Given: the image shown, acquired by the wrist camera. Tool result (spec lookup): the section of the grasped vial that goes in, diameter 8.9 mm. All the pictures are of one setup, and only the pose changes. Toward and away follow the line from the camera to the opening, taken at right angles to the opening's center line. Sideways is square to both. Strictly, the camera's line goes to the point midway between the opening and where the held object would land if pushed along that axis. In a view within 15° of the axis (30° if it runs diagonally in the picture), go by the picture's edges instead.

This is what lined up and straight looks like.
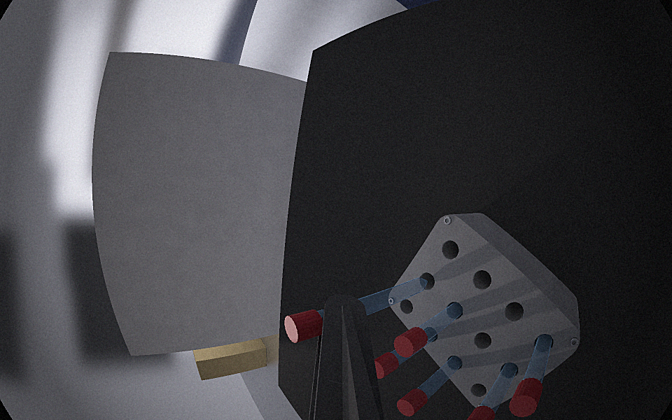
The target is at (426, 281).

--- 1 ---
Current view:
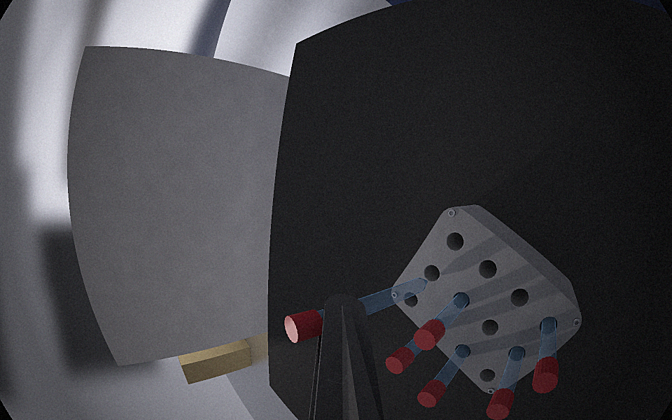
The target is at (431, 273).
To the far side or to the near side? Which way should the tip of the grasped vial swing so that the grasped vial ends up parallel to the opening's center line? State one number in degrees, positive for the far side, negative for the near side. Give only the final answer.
3.3
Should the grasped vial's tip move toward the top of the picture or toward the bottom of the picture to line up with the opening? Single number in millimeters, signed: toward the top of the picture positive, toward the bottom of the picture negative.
2.4
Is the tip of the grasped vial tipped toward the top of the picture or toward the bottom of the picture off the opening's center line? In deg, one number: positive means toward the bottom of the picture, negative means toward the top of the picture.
5.4

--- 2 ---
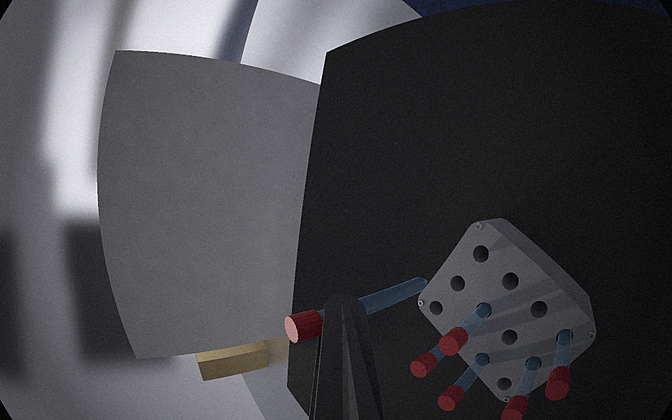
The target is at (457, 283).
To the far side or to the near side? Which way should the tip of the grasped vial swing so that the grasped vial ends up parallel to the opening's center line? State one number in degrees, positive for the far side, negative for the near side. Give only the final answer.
0.0
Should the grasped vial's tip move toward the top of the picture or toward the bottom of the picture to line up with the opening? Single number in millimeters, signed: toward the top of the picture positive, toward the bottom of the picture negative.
-11.2
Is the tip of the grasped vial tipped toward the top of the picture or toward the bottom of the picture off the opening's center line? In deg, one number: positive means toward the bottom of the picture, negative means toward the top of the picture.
-0.3

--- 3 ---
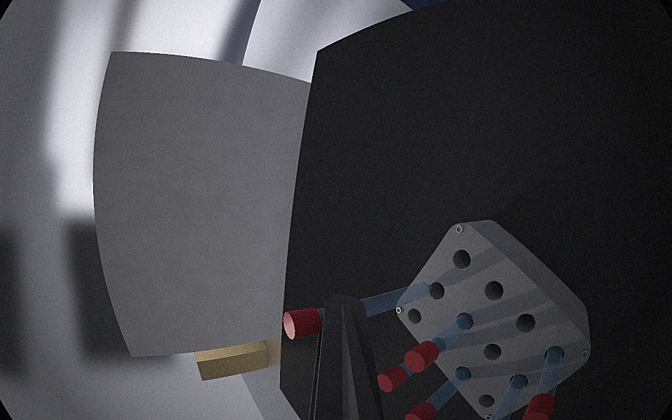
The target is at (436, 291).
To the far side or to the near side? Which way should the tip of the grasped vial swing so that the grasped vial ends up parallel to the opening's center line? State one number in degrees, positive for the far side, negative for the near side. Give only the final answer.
1.0
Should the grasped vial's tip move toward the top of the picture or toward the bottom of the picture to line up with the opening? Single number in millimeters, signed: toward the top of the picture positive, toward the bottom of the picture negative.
-4.1
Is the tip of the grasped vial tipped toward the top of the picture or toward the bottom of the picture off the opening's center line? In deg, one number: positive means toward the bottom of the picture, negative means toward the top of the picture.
3.0

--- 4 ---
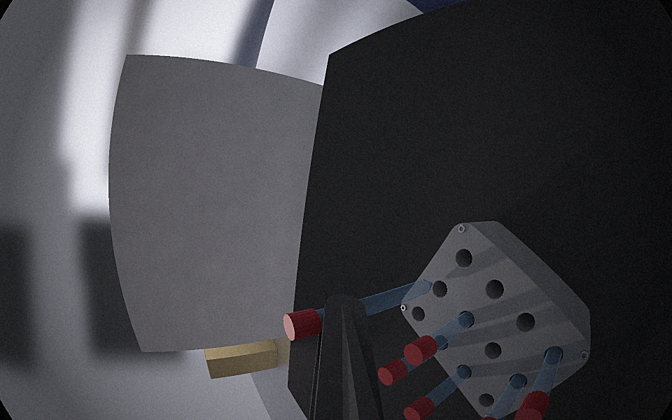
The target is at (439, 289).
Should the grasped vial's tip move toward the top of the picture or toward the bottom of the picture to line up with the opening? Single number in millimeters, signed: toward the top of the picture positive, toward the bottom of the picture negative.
-5.3
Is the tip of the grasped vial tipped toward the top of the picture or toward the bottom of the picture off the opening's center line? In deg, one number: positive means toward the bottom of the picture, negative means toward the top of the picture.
-0.9

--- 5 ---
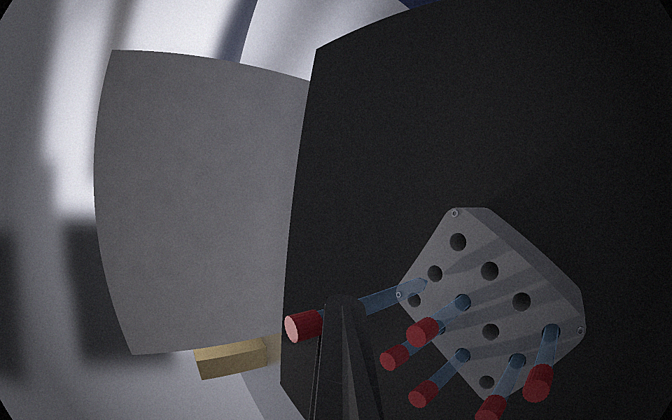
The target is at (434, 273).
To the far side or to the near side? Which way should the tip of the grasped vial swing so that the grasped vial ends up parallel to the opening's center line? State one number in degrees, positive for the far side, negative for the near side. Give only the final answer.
0.0
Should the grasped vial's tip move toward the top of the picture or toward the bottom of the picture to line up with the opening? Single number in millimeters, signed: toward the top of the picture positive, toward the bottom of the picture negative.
2.3
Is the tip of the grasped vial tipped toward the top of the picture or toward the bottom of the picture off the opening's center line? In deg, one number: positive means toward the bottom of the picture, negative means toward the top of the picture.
0.0

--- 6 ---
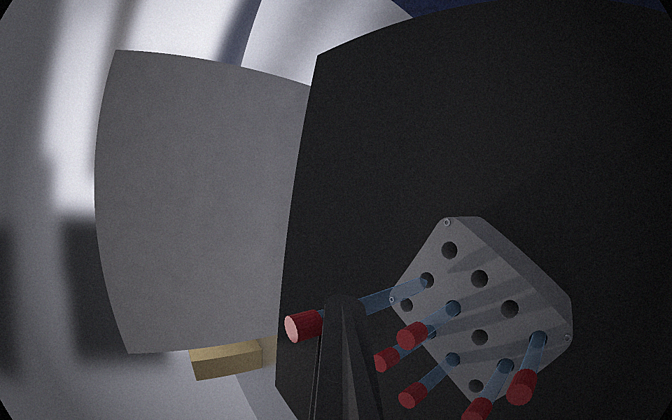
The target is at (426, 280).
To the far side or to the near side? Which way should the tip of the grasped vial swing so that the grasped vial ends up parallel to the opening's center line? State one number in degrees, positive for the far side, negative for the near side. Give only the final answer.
1.1
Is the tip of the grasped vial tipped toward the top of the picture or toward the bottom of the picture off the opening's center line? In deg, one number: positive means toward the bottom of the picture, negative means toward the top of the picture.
-1.0

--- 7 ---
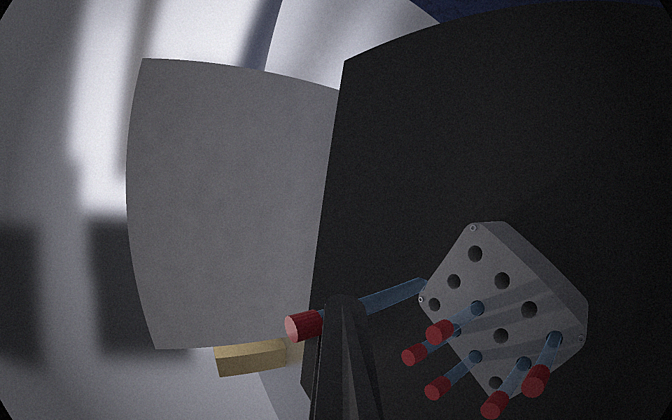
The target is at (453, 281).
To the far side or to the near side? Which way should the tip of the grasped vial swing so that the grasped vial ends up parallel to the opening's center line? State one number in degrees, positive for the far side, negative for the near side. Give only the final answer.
-4.6
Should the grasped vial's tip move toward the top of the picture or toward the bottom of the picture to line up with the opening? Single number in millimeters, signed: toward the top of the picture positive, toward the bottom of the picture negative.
-6.3
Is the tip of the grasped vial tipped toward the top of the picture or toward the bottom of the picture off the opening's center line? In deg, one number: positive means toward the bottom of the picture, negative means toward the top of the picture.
-4.0
